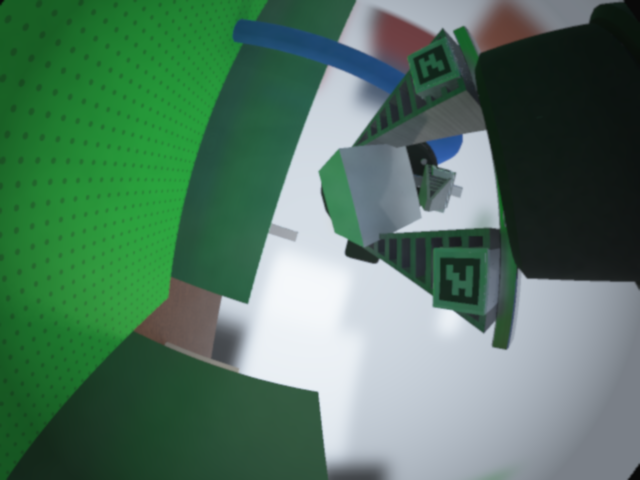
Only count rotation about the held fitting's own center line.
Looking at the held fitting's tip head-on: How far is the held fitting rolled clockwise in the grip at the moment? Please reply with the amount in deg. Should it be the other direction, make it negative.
18
